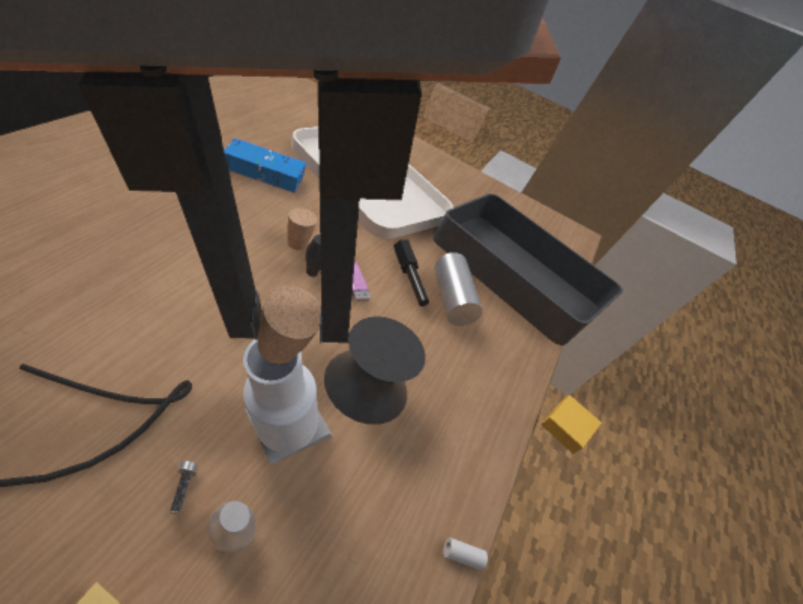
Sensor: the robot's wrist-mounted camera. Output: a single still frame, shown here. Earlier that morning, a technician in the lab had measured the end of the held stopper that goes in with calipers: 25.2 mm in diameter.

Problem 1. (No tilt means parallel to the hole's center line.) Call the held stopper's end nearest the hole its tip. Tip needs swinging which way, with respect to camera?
Toward the camera.
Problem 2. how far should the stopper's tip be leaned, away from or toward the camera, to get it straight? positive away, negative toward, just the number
-6°
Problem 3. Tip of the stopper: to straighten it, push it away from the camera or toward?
Toward
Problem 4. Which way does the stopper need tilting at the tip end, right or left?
Right
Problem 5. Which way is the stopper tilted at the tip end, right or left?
Left
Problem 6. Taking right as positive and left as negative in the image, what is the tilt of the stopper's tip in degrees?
-18°
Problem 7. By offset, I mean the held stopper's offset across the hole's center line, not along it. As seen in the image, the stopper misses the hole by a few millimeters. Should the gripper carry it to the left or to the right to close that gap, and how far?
To the left, 3.5 mm
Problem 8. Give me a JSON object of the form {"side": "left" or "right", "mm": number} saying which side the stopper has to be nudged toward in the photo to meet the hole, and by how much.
{"side": "left", "mm": 3.5}
